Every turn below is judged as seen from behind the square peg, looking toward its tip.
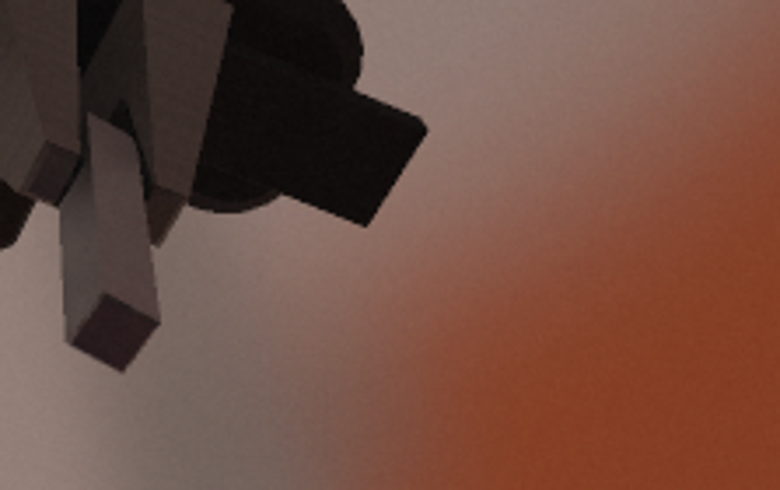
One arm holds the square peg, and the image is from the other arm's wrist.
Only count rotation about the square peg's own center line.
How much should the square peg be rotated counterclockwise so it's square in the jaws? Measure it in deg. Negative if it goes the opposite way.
-6
